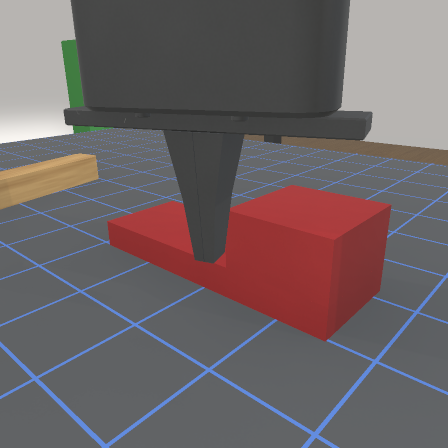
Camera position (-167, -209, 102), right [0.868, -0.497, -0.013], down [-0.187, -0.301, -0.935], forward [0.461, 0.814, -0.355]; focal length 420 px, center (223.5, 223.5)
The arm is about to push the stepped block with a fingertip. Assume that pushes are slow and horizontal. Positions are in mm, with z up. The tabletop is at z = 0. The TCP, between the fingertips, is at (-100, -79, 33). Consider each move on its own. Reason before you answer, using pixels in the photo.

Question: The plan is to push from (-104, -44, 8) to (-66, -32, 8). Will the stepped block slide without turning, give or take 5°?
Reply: Center of mass: (255, 246)
Path: (168, 281) to (225, 253)
Looking along the push, its line passes 18 mm left of the center of mass.
Pushing on the left turns it clockwise.
Answer: No

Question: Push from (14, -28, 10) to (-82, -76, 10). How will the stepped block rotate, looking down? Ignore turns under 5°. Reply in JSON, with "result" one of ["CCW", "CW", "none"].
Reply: Center of mass: (255, 246)
Path: (333, 219) to (243, 292)
Looking along the push, its line passes 13 mm left of the center of mass.
Pushing on the left turns it clockwise.
Answer: {"result": "CW"}

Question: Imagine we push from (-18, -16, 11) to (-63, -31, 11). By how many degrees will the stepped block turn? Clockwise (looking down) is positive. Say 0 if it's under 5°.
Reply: Center of mass: (255, 246)
Path: (280, 222) to (230, 245)
Looking along the push, its line passes 18 mm right of the center of mass.
Pushing on the right turns it counterclockwise.
Answer: -23

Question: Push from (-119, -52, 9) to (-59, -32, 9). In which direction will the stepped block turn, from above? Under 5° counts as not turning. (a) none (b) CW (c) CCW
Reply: Center of mass: (255, 246)
Path: (142, 295) to (237, 249)
Looking along the push, its line passes 16 mm left of the center of mass.
Pushing on the left turns it clockwise.
Answer: b

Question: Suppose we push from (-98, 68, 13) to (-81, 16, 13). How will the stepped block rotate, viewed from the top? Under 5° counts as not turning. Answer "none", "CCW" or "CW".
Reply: Center of mass: (255, 246)
Path: (113, 204) to (165, 222)
Looking along the push, its line passes 1 mm right of the center of mass.
That leaves almost no lever to turn it.
Answer: none

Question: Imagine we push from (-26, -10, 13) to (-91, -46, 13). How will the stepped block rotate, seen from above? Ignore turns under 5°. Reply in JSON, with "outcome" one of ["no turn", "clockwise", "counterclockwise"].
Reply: Center of mass: (255, 246)
Path: (264, 219) to (194, 265)
Looking along the push, its line passes 18 mm right of the center of mass.
Pushing on the right turns it counterclockwise.
Answer: {"outcome": "counterclockwise"}

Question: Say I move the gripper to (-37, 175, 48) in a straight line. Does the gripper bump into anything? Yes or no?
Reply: Path of the gripper's tip: (210, 257) to (140, 128)
Height above the table: 33 mm to 48 mm
Nothing is in the way.
Answer: No

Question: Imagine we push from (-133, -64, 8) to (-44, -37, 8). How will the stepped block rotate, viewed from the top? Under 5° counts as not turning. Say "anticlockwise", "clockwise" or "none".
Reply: Center of mass: (255, 246)
Path: (120, 319) to (264, 247)
Looking along the push, its line passes 7 mm left of the center of mass.
Pushing on the left turns it clockwise.
Answer: clockwise
